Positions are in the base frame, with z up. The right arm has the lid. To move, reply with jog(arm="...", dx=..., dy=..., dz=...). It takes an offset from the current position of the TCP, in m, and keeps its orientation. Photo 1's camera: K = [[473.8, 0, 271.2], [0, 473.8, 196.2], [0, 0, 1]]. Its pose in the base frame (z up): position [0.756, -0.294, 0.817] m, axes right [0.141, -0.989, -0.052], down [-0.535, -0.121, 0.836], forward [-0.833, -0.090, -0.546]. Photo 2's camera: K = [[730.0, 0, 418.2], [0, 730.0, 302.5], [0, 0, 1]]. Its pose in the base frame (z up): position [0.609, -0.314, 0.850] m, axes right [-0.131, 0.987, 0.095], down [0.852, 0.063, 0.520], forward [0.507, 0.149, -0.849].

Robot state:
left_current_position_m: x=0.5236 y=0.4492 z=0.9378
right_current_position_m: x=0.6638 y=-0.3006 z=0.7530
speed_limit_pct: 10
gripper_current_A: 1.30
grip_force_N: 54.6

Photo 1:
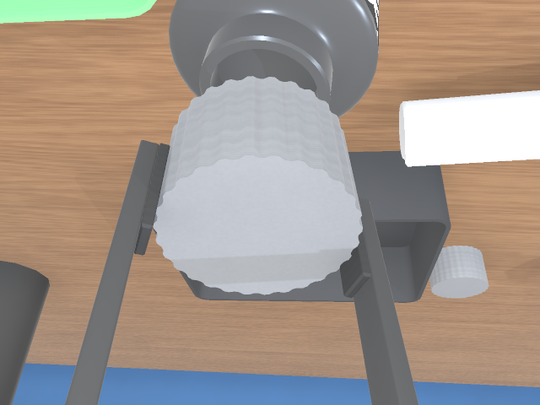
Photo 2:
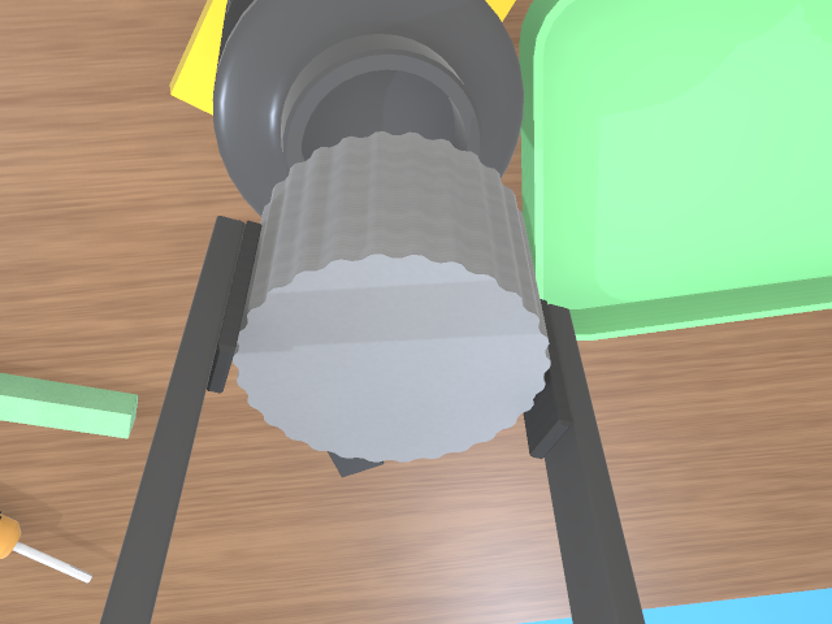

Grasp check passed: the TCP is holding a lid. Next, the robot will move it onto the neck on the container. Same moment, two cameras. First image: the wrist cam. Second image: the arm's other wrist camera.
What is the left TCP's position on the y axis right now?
0.4492 m
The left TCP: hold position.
jog(arm="left", dx=0.0000, dy=0.0000, dz=0.0000)
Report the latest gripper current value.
1.30 A
